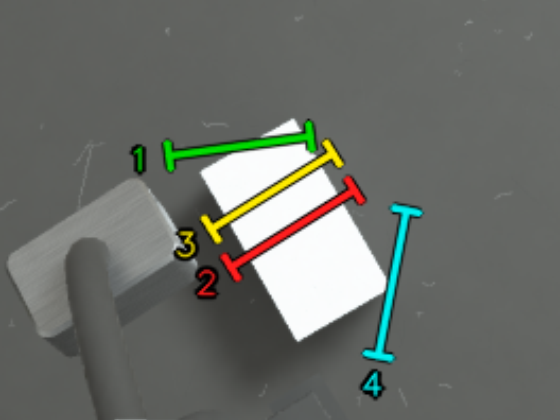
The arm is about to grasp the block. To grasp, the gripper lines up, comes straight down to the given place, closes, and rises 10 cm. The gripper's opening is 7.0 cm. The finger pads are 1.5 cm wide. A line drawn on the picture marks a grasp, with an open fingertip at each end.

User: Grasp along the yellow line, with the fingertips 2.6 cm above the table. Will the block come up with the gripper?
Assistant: Yes.
